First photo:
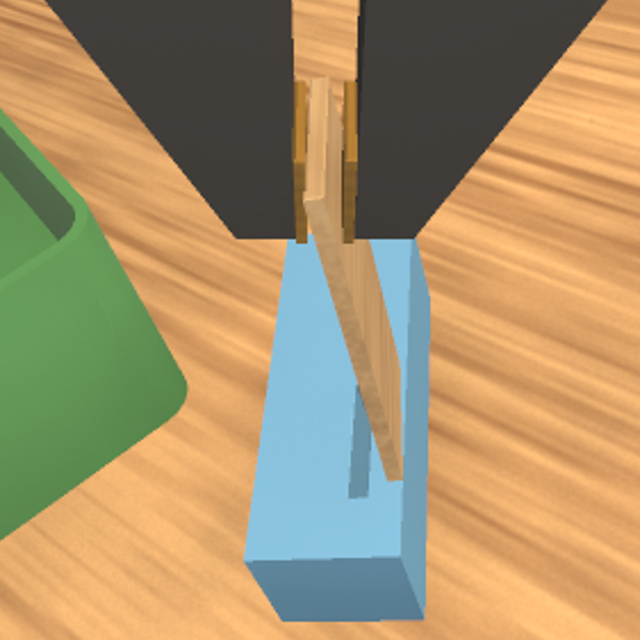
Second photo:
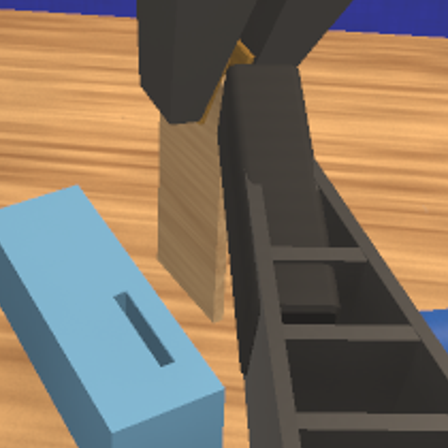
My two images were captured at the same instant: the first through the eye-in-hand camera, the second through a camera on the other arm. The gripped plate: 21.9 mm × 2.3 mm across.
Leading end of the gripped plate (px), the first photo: (394, 421)
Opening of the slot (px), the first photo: (360, 437)
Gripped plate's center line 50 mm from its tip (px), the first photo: (327, 174)
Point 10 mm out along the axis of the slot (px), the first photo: (348, 403)
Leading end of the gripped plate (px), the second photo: (189, 289)
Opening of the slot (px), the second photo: (142, 327)
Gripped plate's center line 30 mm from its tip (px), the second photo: (192, 171)
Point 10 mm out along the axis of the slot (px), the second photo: (142, 292)
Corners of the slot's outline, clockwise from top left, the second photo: (112, 295), (125, 291), (174, 361), (160, 366)
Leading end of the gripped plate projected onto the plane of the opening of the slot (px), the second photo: (188, 331)
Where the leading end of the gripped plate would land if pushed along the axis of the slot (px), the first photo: (407, 462)
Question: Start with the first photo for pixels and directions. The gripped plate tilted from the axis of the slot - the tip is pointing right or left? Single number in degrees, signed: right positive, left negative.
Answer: -2
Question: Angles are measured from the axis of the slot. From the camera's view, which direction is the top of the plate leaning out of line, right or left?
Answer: Right
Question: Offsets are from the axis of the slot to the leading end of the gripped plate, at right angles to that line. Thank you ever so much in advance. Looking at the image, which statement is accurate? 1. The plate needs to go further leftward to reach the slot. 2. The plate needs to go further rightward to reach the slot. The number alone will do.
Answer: 1
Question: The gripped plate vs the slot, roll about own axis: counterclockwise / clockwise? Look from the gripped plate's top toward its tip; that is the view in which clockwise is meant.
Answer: Counterclockwise
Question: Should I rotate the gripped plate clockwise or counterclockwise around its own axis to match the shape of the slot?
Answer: Clockwise
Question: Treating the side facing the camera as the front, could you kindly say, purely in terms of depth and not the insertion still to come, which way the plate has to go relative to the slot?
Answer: Toward the back
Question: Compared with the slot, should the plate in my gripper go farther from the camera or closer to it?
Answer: It should go farther from the camera.
